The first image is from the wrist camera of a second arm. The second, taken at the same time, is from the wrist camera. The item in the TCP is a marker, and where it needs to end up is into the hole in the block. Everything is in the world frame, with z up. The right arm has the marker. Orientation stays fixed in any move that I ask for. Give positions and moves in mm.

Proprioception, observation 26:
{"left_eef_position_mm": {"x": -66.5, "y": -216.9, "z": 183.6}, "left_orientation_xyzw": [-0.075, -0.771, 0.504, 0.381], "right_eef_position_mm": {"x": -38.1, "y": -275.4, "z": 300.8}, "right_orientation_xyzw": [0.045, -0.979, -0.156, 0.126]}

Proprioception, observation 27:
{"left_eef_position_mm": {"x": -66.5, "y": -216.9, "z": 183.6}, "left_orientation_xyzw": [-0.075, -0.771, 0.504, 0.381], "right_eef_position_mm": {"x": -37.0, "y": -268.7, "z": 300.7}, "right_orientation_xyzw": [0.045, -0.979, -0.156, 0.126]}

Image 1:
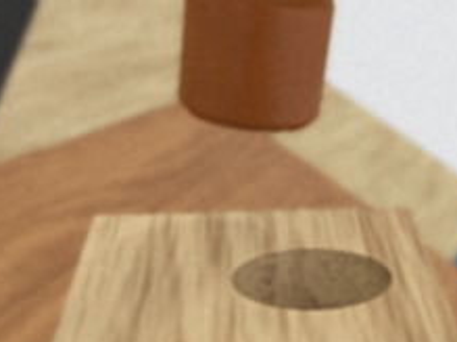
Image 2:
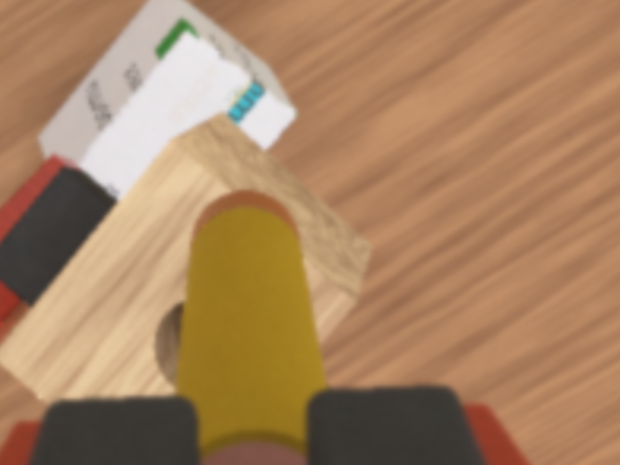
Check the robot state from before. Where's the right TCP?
{"x": -37.0, "y": -268.7, "z": 300.7}
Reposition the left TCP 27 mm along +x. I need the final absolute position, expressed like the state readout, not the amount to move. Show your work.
Now at {"x": -66.5, "y": -216.9, "z": 183.6}
Move by {"x": 27.0, "y": 0.0, "z": 0.0}
x: -66.5 + 27.0 = -39.5
y: -216.9 + 0.0 = -216.9
z: 183.6 + 0.0 = 183.6
So: {"x": -39.5, "y": -216.9, "z": 183.6}
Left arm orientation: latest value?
[-0.075, -0.771, 0.504, 0.381]
